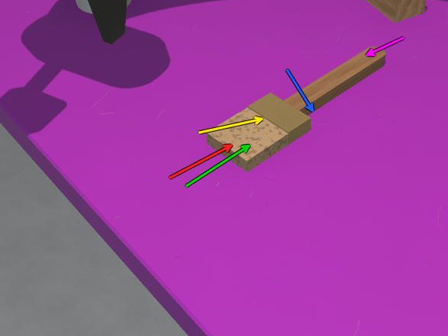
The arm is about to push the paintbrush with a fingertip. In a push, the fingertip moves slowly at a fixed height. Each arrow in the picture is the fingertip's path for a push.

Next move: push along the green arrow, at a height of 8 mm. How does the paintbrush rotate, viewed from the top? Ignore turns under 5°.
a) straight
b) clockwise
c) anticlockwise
a
